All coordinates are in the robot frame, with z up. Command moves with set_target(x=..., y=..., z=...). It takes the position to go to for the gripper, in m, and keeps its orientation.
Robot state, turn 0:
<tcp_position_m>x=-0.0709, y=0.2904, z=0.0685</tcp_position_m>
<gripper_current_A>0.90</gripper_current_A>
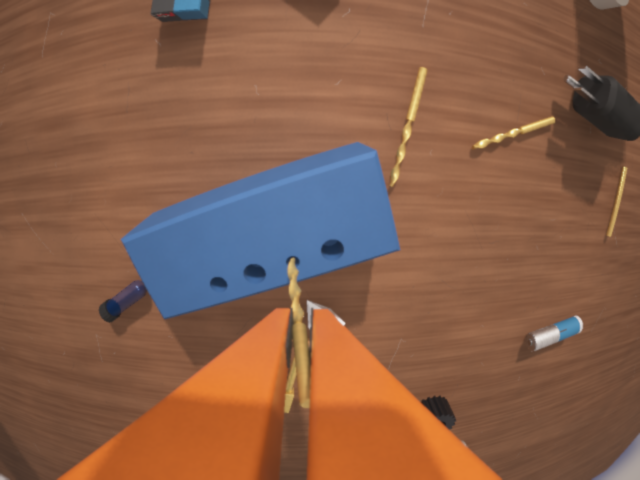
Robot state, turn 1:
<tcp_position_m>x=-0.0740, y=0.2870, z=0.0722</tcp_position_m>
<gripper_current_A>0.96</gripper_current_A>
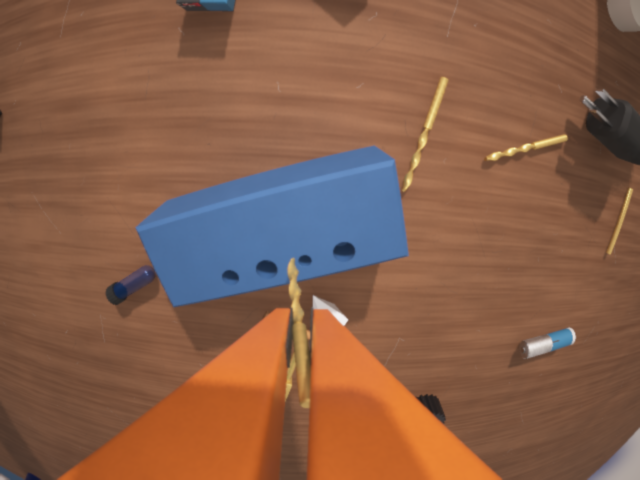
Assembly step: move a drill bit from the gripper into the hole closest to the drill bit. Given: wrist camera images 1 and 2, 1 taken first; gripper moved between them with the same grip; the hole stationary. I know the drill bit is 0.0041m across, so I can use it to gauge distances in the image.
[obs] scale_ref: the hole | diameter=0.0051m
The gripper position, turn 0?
x=-0.0709, y=0.2904, z=0.0685

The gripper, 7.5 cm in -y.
set_target(x=-0.0740, y=0.2120, z=0.0722)
